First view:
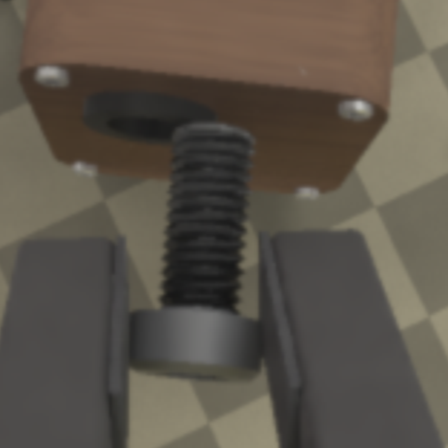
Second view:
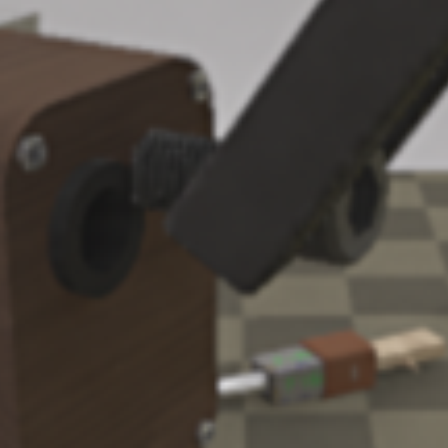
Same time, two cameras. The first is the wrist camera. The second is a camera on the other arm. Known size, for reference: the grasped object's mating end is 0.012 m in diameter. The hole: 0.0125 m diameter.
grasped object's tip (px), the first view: (214, 134)
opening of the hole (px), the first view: (149, 128)
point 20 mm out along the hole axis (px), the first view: (134, 264)
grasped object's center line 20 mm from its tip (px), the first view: (202, 274)
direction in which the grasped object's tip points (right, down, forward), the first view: [0.08, -0.98, 0.16]
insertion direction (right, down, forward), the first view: [0.10, -0.99, 0.13]
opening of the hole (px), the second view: (106, 230)
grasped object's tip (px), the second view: (151, 169)
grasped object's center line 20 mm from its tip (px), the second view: (272, 187)
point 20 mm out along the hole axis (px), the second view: (228, 255)
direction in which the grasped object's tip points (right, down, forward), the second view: [-0.90, -0.16, 0.41]
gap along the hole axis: 1 mm
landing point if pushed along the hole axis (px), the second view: (143, 168)
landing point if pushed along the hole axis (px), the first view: (215, 124)
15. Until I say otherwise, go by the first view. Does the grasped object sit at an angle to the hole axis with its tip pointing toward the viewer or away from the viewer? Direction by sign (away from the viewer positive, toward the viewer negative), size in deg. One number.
+2
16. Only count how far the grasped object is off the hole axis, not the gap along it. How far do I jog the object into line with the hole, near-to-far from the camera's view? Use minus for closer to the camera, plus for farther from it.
+7 mm
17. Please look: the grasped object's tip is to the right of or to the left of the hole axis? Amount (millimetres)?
9 mm right
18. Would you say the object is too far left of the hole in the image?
No
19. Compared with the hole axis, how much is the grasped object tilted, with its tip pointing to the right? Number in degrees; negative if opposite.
-1
